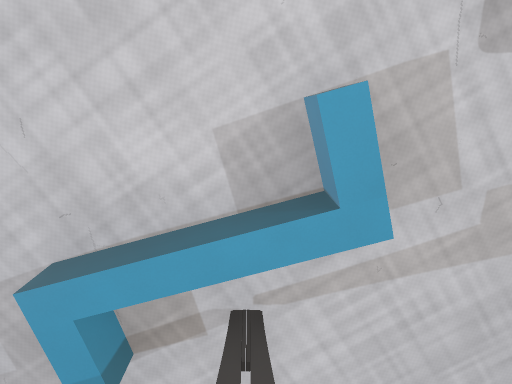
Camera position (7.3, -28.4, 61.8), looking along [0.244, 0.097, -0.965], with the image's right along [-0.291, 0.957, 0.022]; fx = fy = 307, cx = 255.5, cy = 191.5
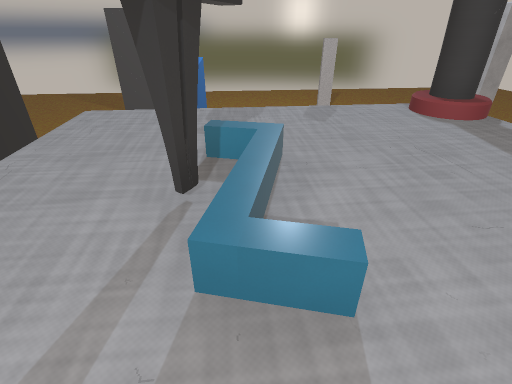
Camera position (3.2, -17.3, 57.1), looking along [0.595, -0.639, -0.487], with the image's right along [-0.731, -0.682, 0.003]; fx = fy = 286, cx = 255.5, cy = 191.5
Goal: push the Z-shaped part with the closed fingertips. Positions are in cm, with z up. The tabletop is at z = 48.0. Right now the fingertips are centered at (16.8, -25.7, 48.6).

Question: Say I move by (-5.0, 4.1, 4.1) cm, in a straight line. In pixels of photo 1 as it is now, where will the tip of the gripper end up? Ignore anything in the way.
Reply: (400, 298)

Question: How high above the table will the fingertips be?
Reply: 4.7 cm

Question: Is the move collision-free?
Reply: Yes
